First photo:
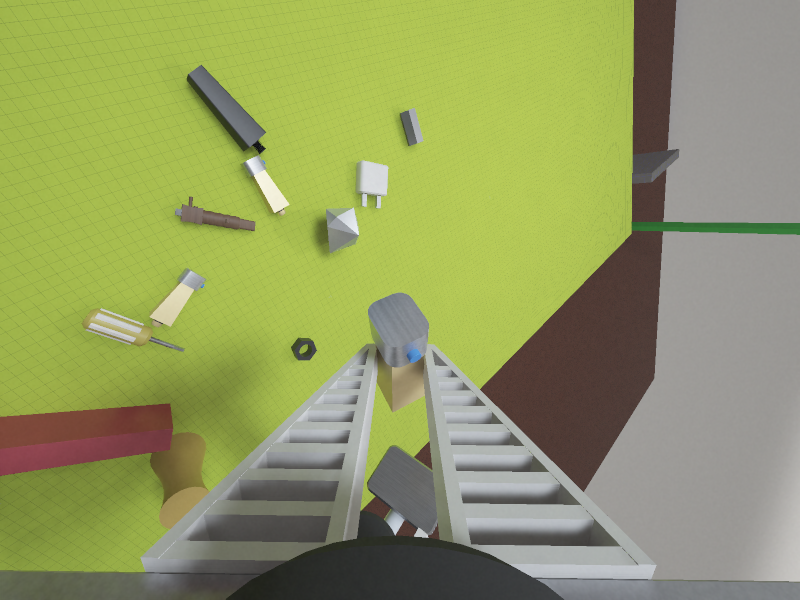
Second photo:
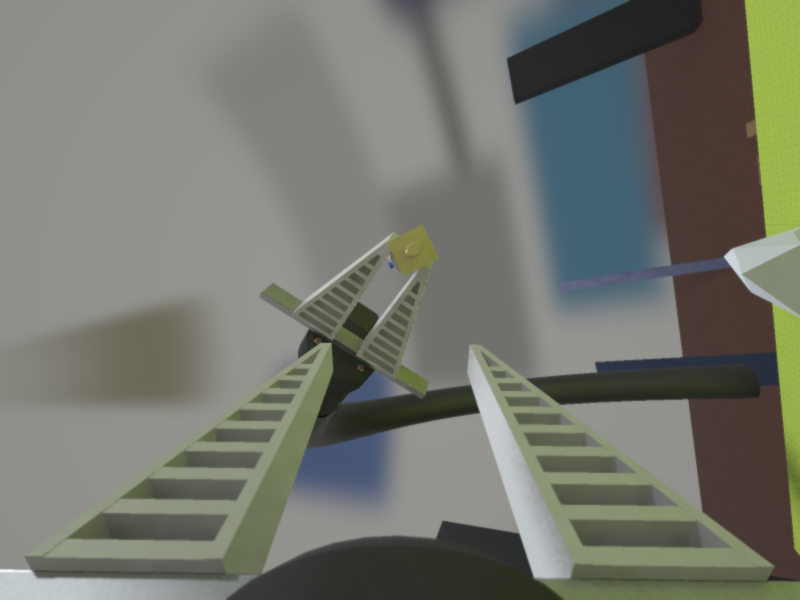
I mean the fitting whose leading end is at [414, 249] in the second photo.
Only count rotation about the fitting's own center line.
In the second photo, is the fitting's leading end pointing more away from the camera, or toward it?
Toward

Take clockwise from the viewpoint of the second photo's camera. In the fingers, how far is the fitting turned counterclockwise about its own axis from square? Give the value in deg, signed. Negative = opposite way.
-29
